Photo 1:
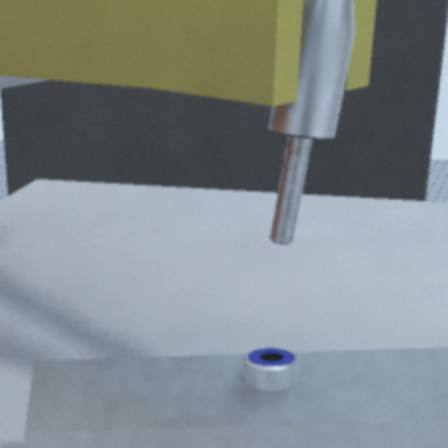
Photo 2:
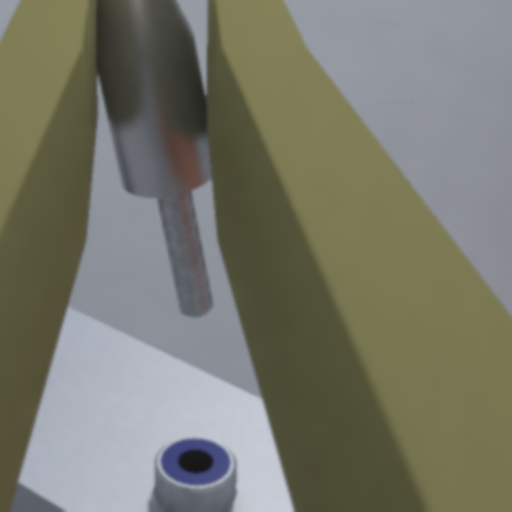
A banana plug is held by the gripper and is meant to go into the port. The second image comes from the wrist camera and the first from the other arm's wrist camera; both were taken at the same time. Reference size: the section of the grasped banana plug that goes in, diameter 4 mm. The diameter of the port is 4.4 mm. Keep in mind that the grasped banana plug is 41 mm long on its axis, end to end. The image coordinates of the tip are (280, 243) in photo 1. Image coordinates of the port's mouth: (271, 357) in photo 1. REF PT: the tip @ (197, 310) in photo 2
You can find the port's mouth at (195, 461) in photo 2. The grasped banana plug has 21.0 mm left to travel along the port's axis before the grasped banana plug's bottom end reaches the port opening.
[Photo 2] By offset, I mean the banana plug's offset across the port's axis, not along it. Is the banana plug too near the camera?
No
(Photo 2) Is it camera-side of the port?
No.
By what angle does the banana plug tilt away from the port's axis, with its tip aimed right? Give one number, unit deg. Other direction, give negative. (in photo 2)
11
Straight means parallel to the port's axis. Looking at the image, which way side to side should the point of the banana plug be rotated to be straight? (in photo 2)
Left
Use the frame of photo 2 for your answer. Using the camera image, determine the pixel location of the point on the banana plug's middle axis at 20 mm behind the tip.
(166, 157)
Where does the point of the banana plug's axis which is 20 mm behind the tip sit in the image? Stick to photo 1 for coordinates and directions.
(303, 120)
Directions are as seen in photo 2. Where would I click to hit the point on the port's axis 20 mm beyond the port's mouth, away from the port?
(197, 321)
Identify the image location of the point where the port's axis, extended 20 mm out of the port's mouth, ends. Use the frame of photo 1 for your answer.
(277, 248)
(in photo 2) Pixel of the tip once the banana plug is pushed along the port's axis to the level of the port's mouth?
(195, 458)
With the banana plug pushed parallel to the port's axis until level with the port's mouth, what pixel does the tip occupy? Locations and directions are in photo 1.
(274, 358)
